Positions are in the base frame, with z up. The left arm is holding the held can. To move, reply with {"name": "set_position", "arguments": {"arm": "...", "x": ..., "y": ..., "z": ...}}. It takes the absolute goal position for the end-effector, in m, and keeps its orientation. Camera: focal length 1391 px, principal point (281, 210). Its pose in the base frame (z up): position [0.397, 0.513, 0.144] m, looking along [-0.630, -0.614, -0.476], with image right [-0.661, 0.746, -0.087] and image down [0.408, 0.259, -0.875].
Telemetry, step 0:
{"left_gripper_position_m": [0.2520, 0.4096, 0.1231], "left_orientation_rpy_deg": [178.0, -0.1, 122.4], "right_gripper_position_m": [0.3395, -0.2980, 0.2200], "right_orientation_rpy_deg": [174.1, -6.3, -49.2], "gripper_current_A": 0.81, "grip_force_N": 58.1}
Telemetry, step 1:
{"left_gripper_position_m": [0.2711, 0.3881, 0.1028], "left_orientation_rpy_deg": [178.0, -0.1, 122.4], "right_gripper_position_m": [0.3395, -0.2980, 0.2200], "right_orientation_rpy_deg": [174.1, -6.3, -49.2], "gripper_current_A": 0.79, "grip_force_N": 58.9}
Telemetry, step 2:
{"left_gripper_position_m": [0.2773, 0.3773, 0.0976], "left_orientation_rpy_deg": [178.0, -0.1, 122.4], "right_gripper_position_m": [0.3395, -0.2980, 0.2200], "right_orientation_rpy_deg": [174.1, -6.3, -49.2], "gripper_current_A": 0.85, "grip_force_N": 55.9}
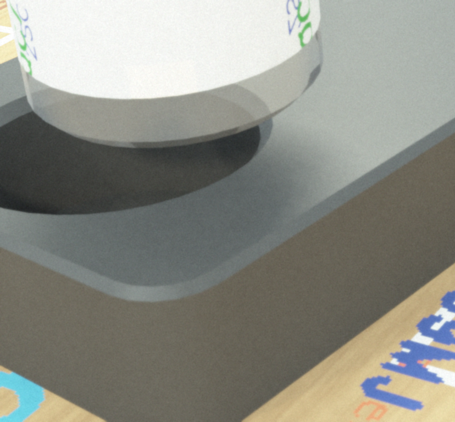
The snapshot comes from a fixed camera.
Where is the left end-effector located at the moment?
[0.2773, 0.3773, 0.0976]
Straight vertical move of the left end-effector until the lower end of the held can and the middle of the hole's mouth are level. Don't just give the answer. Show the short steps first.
Now at [0.2773, 0.3773, 0.0976]
Move by [0.0000, 0.0000, -0.0096]
x: 0.2773 + 0.0000 = 0.2773
y: 0.3773 + 0.0000 = 0.3773
z: 0.0976 - 0.0096 = 0.0880
Answer: {"name": "set_position", "arguments": {"arm": "left", "x": 0.2773, "y": 0.3773, "z": 0.0880}}
